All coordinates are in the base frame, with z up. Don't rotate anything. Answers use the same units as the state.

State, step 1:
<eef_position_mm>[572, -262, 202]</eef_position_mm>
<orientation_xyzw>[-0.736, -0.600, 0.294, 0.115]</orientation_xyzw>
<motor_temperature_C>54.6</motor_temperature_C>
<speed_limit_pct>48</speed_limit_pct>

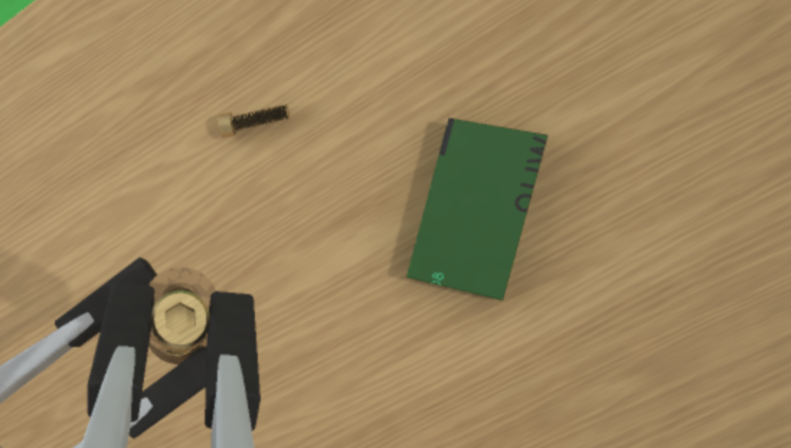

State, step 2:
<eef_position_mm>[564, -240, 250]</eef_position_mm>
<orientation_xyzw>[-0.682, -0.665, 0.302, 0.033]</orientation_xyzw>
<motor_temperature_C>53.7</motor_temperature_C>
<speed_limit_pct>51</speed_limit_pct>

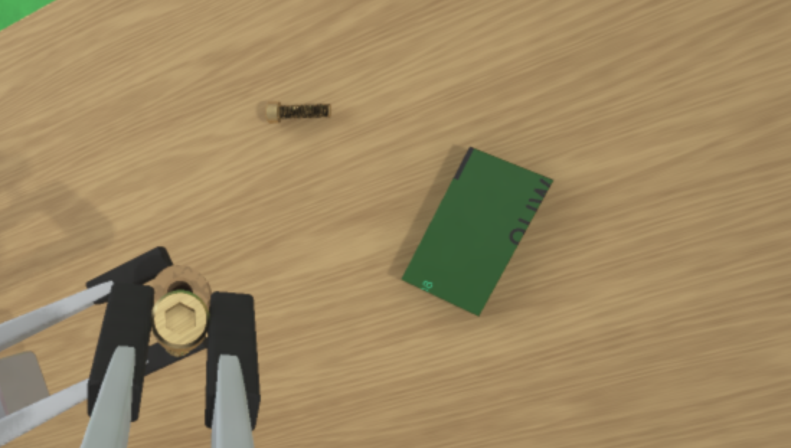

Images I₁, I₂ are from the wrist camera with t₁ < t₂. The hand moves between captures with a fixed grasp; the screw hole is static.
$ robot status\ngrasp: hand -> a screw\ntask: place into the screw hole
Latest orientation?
[-0.682, -0.665, 0.302, 0.033]
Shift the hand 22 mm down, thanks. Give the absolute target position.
[564, -240, 228]
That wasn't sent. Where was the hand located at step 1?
[572, -262, 202]
